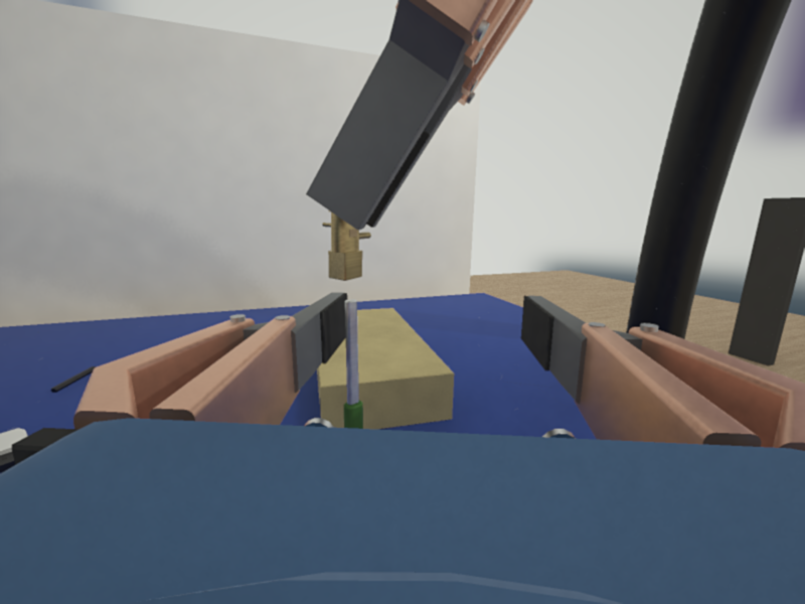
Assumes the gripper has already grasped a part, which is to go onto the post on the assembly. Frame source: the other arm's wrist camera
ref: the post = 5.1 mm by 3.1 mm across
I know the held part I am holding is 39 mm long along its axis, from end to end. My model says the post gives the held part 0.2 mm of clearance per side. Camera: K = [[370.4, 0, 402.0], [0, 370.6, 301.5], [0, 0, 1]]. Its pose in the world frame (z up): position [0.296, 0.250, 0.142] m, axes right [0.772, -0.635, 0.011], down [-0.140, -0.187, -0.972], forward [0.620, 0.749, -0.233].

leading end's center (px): [345, 277]
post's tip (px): [350, 300]
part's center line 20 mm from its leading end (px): [345, 225]
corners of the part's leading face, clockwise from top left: [327, 277], [345, 273], [362, 276], [345, 281]
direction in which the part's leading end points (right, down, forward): [-0.04, 0.96, 0.27]
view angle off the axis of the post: 77 degrees
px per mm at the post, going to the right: 2.6
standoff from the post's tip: 8.3 mm
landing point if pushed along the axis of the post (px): [346, 298]
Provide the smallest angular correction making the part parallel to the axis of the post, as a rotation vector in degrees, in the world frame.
[-3, 0, 0]
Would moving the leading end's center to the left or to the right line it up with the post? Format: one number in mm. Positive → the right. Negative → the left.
1.8
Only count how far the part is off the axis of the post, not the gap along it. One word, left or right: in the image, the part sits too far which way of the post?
left
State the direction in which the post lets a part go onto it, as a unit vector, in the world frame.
[0.00, 0.00, -1.00]
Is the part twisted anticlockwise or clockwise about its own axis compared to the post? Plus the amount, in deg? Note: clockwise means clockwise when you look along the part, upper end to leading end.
anticlockwise, 19 degrees
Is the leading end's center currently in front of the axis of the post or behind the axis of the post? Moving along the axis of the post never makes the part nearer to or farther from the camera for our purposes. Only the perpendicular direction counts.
behind
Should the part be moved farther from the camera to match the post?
No
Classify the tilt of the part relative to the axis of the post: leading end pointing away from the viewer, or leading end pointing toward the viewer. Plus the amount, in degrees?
away, 2 degrees
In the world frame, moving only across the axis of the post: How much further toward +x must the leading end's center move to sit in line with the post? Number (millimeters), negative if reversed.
-0.3
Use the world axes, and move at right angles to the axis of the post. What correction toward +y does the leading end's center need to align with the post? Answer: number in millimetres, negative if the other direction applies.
-4.1
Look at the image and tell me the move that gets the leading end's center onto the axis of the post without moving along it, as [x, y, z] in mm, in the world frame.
[-0.3, -4.1, 0.0]
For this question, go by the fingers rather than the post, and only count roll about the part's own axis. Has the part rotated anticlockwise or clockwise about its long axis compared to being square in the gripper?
clockwise
